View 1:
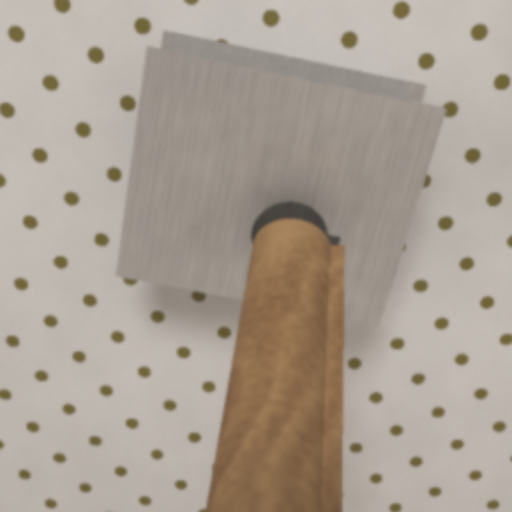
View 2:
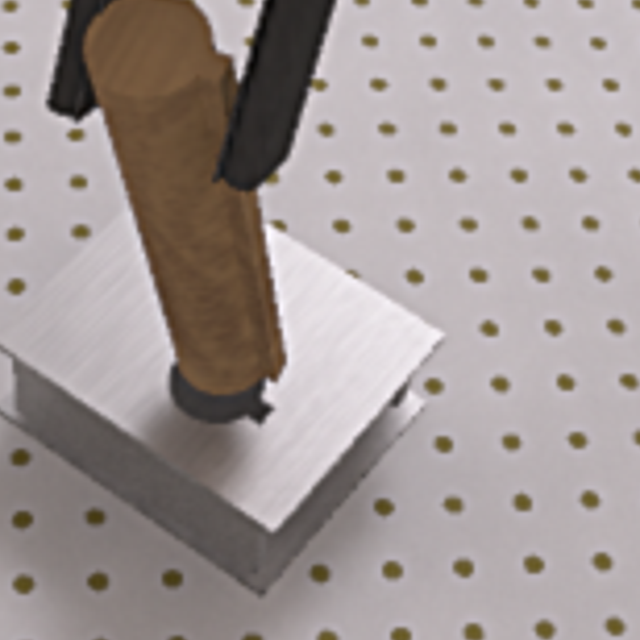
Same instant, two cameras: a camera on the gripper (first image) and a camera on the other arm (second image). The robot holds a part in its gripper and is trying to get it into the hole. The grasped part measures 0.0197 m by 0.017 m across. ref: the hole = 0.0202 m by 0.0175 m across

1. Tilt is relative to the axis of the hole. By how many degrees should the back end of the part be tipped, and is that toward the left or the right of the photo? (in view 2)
9°, toward the right.
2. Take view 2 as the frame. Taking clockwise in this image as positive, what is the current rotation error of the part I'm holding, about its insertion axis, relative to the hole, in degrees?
-11°
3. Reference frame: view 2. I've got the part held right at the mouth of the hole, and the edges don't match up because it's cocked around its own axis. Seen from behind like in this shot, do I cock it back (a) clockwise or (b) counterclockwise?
a
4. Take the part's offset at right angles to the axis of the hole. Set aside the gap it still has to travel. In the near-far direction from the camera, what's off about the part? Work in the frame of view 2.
It's too far from the camera.
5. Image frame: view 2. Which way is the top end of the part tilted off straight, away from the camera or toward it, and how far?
Toward the camera, 11 degrees
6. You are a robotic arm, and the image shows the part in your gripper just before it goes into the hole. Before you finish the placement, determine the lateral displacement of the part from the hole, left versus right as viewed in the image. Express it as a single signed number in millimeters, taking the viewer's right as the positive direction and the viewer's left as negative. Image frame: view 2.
+0.7 mm
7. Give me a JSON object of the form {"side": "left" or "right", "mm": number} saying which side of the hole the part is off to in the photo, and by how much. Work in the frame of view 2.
{"side": "right", "mm": 0.7}
